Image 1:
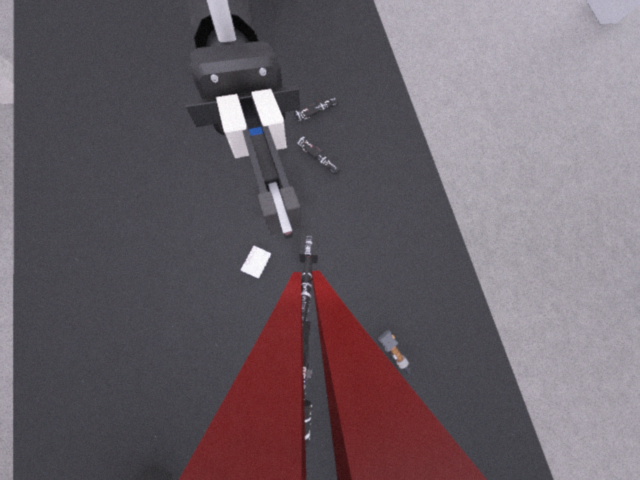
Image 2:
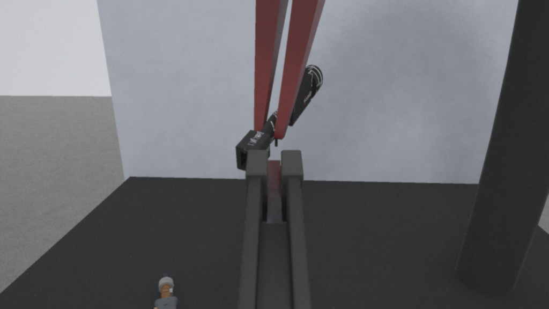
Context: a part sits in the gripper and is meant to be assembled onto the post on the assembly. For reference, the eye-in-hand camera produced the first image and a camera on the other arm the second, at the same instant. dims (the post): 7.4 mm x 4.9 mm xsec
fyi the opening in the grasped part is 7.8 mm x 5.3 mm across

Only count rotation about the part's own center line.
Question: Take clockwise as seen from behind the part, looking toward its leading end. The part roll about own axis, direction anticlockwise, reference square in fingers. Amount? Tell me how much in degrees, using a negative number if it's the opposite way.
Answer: 1
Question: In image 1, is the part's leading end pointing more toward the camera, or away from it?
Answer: Away
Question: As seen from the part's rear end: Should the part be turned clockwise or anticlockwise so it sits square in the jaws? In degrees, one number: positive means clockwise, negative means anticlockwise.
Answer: 1
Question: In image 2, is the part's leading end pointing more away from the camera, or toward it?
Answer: Toward
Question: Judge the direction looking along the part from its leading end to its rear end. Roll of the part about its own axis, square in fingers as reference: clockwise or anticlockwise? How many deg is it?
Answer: Clockwise, 1°
